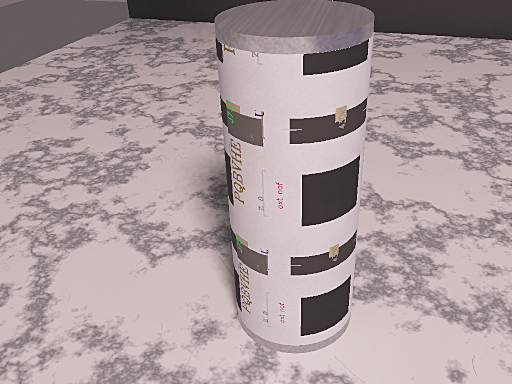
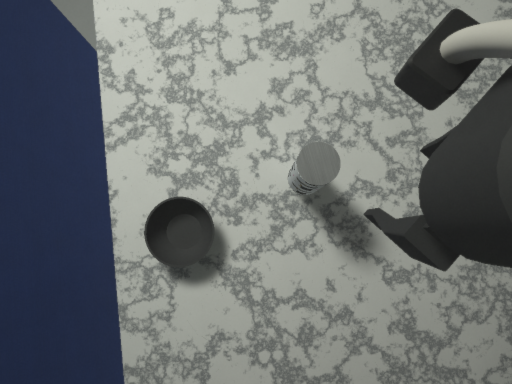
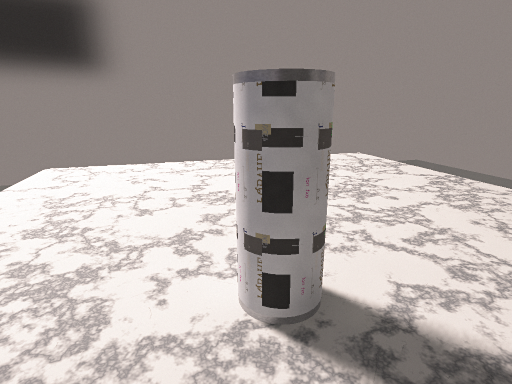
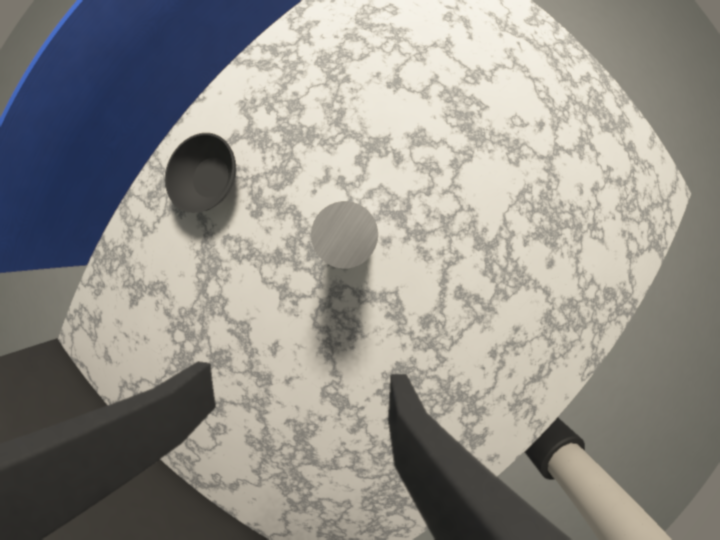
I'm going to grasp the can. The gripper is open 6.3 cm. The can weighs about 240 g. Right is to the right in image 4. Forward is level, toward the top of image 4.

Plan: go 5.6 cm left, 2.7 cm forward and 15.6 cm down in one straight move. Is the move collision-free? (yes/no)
yes
